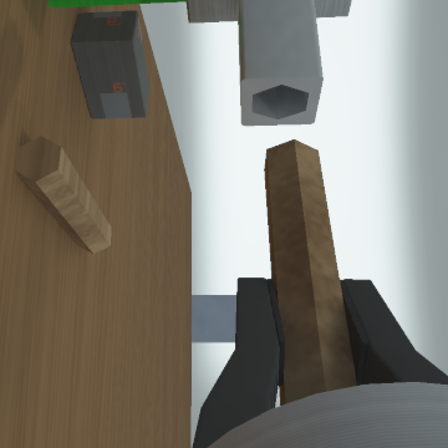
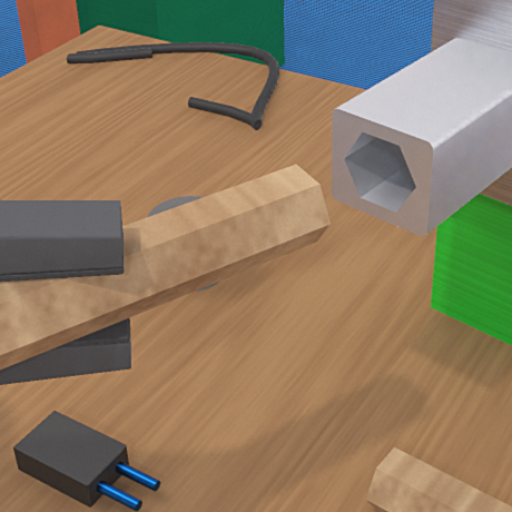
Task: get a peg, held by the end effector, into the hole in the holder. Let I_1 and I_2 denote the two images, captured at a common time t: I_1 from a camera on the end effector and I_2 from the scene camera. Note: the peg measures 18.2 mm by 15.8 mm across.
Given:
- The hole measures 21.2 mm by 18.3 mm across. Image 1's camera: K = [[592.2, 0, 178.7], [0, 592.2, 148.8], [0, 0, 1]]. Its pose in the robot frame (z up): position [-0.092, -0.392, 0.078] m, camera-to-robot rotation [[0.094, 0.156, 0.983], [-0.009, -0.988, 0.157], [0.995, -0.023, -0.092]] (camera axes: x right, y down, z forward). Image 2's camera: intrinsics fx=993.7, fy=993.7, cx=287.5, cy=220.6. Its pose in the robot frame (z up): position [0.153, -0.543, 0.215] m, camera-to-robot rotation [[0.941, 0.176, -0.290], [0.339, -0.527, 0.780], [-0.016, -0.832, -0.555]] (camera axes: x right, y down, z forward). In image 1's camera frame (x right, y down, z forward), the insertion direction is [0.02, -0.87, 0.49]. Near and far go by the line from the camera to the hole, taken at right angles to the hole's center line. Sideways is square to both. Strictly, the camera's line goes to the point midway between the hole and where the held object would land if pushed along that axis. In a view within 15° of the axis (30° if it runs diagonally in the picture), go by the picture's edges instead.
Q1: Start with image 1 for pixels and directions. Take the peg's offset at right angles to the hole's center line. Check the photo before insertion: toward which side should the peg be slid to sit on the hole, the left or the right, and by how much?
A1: The left, 2.1 mm

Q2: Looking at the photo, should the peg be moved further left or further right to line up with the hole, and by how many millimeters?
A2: Further left, 2.1 mm

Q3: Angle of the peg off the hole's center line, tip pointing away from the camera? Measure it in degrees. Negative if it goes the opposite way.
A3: 15.9

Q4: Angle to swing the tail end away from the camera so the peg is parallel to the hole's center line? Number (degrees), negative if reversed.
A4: 15.9

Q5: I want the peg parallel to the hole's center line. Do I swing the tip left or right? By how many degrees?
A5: right, 1.4 deg

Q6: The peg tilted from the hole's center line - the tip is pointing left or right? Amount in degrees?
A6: left, 1.4 deg

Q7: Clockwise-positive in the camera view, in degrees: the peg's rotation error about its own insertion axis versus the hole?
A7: 3.7°

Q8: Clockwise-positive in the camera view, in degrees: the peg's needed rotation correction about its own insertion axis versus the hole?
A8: -3.7°

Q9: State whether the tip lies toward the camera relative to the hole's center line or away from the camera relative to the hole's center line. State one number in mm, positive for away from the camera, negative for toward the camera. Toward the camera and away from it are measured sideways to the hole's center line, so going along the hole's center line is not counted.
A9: -2.8

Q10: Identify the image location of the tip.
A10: [290, 160]

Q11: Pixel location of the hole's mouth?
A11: [279, 102]

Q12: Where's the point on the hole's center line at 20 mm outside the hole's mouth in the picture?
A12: [283, 155]

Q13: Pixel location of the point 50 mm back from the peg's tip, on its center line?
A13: [307, 302]

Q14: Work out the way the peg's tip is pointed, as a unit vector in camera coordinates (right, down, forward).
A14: [0.05, -0.70, 0.71]

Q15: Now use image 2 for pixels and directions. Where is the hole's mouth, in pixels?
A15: [379, 172]

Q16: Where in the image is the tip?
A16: [306, 203]

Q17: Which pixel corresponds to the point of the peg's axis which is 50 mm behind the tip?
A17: [101, 281]

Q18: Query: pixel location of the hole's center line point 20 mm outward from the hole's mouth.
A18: [326, 208]

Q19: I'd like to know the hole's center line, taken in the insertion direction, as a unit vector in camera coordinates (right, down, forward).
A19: [0.65, -0.43, 0.63]

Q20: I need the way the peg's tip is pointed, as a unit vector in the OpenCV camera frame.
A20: [0.83, -0.32, 0.45]

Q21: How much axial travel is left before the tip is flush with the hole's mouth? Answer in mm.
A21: 23.4 mm

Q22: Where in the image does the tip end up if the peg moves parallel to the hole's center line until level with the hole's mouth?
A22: [369, 161]

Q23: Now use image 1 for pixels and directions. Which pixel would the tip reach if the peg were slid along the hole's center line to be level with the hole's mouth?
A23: [285, 97]

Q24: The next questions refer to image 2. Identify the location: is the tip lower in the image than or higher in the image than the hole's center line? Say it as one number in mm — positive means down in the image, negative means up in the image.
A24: -3.5

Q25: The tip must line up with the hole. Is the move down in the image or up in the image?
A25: down
